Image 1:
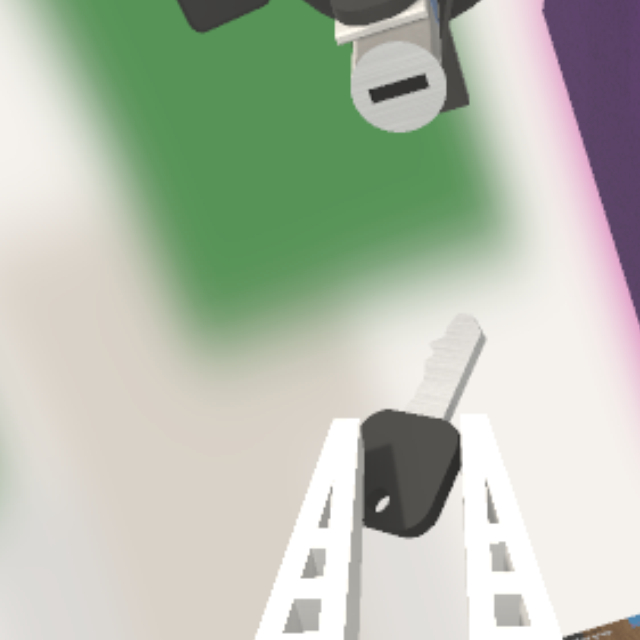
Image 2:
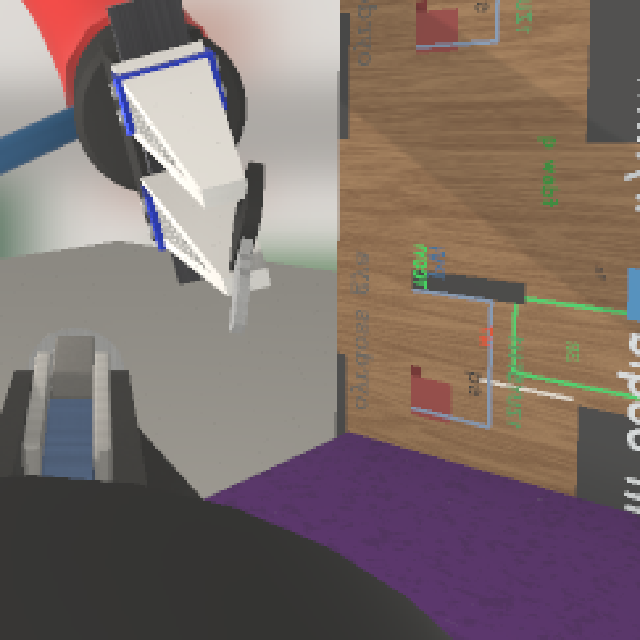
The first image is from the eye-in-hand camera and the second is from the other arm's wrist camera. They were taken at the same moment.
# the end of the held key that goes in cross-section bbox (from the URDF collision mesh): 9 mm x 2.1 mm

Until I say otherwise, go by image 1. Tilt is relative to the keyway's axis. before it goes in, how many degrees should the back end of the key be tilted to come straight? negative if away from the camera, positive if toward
+18.8°

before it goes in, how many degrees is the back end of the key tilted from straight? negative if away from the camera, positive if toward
-18.8°

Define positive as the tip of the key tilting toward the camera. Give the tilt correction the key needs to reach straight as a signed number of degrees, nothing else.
-18.8

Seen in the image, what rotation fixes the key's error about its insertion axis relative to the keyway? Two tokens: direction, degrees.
clockwise 7.5

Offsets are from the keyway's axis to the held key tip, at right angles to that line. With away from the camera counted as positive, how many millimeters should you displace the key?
-27.0 mm

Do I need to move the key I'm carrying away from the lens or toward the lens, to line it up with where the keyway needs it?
I need to move it toward the lens.

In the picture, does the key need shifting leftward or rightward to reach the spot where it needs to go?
It needs shifting leftward.

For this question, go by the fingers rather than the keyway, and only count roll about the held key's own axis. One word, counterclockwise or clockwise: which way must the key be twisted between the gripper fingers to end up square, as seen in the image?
clockwise

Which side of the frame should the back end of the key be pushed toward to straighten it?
Right

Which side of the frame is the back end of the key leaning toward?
Left

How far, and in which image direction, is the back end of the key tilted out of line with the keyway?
25.1° to the left
